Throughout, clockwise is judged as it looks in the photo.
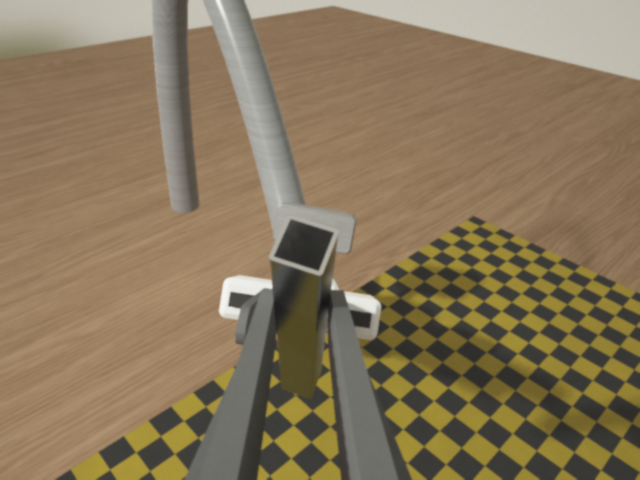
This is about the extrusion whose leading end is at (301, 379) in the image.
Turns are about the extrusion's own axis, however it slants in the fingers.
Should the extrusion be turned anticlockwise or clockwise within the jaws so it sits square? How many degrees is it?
anticlockwise, 19.0 deg
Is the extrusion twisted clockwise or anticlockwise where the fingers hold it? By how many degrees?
clockwise, 19.0 deg
